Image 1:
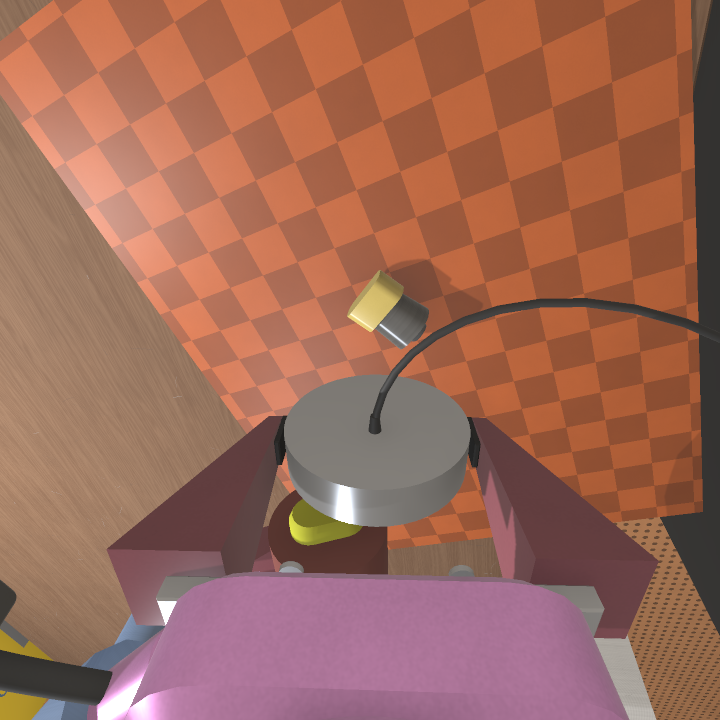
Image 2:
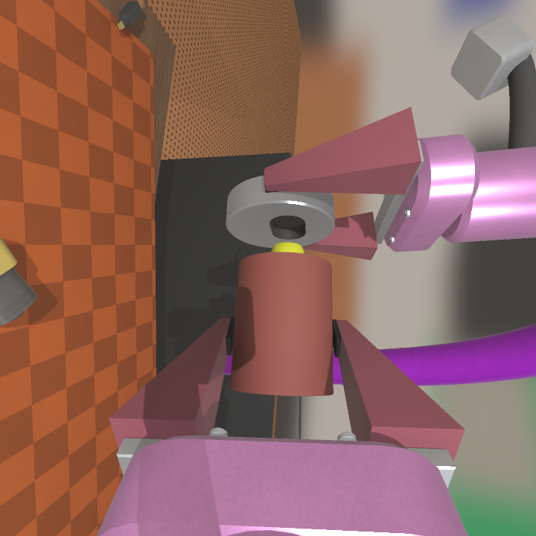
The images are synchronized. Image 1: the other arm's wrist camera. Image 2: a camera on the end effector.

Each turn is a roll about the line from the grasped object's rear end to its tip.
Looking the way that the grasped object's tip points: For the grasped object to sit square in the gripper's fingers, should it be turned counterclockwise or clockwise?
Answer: Counterclockwise
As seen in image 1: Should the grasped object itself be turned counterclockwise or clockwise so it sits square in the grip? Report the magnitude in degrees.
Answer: 10.8 degrees clockwise
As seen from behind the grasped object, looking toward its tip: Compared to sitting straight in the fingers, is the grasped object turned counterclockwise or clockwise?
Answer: Clockwise
